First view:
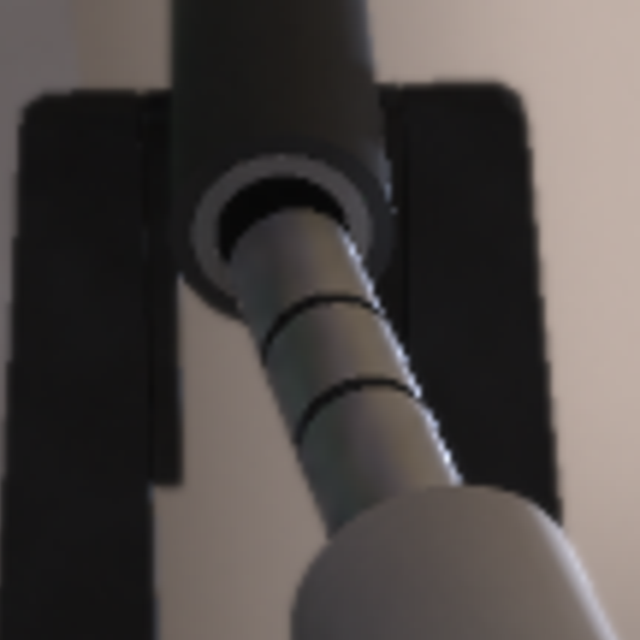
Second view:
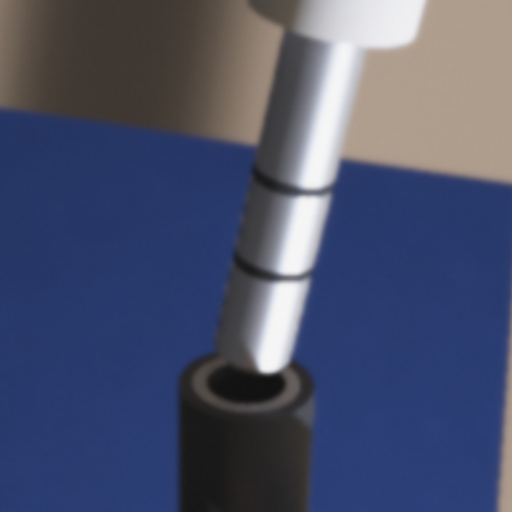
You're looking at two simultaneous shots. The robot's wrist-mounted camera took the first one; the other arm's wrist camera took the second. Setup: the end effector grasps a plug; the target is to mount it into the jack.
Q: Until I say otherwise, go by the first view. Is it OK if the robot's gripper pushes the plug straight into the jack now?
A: No. Tilt the plug's rear end 10° left, pivoting on its tip. Then slide it straight in.
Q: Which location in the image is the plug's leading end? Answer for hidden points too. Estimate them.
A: (287, 256)
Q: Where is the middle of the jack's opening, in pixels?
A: (281, 233)
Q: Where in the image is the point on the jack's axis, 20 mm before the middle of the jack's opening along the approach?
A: (294, 453)
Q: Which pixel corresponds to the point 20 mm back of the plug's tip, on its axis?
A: (380, 477)
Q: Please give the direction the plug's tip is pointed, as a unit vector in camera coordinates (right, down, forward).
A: [-0.19, -0.47, 0.86]
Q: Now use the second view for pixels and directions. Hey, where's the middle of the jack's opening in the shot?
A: (246, 383)
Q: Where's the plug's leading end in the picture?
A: (249, 359)
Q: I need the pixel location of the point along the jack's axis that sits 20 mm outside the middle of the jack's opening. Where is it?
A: (251, 163)
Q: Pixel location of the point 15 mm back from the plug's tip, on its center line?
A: (287, 197)
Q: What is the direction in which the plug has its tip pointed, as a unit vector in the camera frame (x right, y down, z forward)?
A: [-0.15, 0.88, 0.46]
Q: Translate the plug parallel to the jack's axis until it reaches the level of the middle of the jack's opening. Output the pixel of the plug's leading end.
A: (248, 383)
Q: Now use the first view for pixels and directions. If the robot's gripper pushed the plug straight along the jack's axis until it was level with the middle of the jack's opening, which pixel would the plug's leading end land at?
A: (285, 233)
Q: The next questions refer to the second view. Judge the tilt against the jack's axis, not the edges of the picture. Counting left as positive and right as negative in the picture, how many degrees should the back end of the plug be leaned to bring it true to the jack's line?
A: 10°
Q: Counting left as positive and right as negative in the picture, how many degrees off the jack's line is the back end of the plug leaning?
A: -10°
